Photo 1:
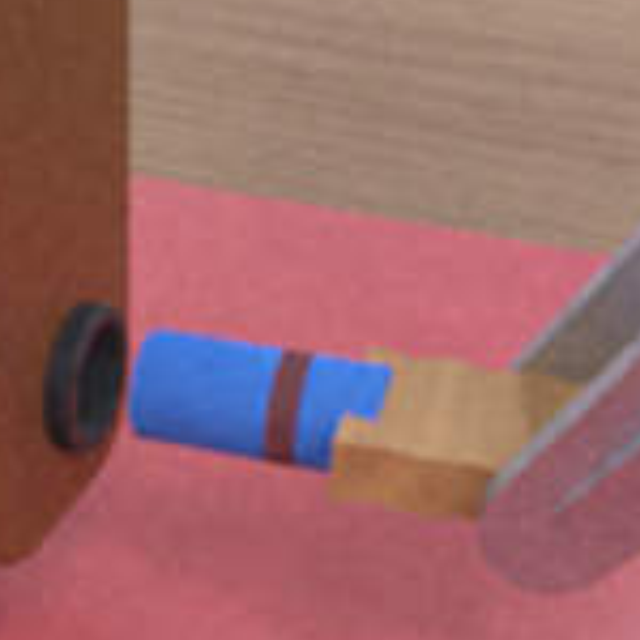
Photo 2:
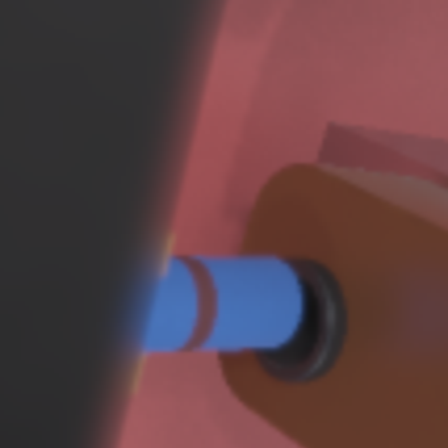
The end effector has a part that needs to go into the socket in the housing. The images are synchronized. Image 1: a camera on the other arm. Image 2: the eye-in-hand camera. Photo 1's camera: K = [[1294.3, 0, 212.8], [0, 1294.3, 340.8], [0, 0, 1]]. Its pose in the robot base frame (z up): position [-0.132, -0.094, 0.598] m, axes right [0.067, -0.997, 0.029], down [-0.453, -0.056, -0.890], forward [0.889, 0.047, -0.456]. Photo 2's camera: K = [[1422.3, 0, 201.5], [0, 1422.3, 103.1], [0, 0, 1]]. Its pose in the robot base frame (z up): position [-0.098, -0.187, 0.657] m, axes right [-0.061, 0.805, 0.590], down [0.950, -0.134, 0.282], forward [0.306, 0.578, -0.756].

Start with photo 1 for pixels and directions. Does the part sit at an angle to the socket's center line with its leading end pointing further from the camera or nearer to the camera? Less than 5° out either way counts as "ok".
ok
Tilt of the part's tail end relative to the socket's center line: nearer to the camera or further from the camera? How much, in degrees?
Further, 3°
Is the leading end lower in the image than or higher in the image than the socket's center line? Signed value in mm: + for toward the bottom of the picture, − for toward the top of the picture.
-0.6
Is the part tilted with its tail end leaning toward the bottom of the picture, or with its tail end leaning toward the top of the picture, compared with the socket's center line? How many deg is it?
Up, 1°
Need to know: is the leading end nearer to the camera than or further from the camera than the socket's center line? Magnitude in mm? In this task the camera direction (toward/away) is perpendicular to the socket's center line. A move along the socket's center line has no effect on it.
Nearer, 4.4 mm
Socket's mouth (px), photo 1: (101, 380)
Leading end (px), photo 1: (146, 382)
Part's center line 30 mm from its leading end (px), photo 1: (453, 436)
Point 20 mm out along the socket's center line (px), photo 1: (289, 417)
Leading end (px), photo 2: (272, 301)
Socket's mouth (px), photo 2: (286, 319)
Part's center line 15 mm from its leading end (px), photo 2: (176, 303)
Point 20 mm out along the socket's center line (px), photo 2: (164, 316)
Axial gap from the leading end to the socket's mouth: 6.2 mm
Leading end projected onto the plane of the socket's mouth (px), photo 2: (308, 303)
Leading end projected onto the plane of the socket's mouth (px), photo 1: (87, 371)
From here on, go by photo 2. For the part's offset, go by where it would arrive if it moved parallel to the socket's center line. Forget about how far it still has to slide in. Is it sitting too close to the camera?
Yes
